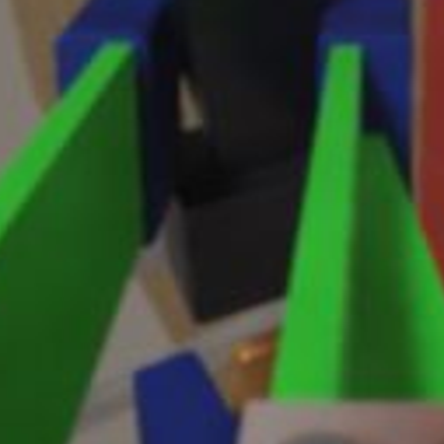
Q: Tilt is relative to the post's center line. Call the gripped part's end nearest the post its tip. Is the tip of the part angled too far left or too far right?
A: Too far right

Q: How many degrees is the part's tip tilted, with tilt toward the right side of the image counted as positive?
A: 2°

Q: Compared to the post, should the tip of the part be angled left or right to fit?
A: Left.

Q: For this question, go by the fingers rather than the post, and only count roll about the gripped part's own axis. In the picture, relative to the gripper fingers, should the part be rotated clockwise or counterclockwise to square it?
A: It should be rotated clockwise.

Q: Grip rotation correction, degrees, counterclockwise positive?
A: -25°

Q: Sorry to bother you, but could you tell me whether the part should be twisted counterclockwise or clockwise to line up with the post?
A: Counterclockwise

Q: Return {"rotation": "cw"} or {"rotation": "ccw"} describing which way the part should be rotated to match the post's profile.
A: {"rotation": "ccw"}

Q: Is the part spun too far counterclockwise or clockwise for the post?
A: Clockwise

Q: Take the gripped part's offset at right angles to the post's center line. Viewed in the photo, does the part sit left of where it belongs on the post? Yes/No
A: Yes

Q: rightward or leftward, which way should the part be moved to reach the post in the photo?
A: rightward
